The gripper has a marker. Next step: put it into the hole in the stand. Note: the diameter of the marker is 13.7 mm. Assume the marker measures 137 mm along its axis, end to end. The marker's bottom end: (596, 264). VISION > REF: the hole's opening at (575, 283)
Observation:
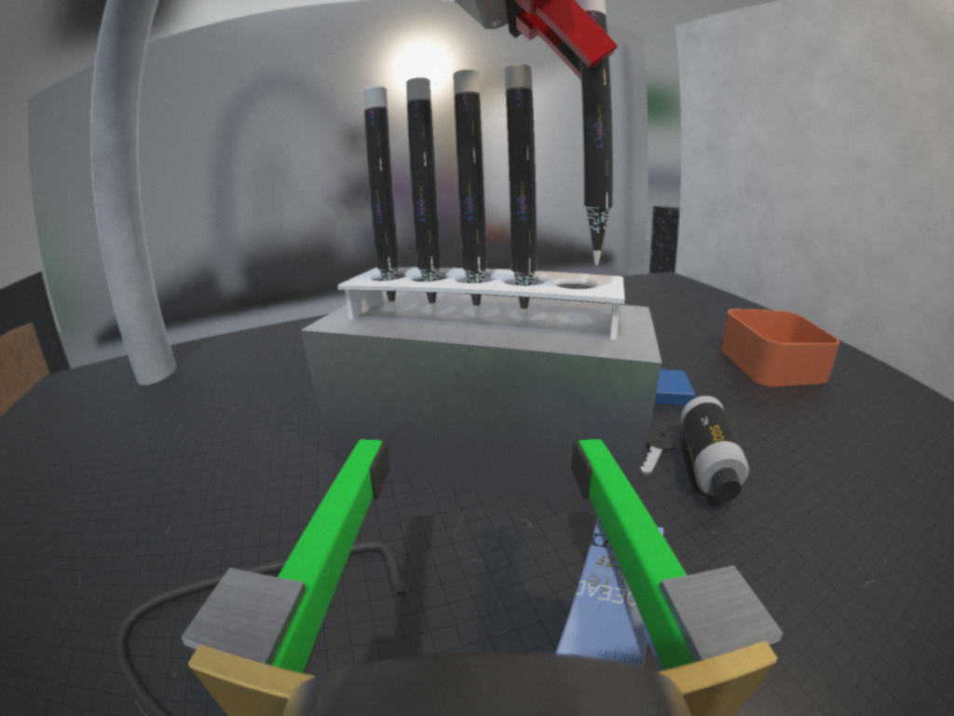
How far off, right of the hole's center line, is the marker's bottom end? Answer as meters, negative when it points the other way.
+0.0105

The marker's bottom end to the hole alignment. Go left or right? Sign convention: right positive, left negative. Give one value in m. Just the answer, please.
-0.0105

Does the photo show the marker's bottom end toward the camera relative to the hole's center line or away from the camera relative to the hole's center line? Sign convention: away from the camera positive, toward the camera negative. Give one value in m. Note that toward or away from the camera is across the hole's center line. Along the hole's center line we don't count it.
-0.0116
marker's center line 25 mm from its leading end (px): (598, 213)
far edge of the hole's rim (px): (575, 278)
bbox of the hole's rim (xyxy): [554, 278, 595, 288]
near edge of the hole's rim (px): (574, 288)
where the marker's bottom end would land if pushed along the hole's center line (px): (595, 290)
